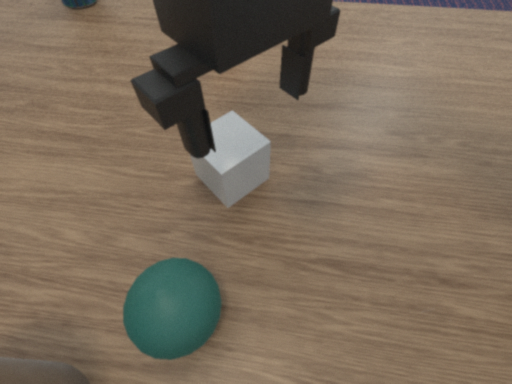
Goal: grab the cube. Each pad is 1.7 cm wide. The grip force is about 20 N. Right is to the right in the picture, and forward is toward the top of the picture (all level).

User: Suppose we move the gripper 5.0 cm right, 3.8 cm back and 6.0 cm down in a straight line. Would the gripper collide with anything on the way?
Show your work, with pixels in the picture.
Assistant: Path of the gripper's tip: [250, 117] to [322, 217]
Height above the table: 7.9 cm to 2.0 cm
Nothing is in the way.
Answer: No.
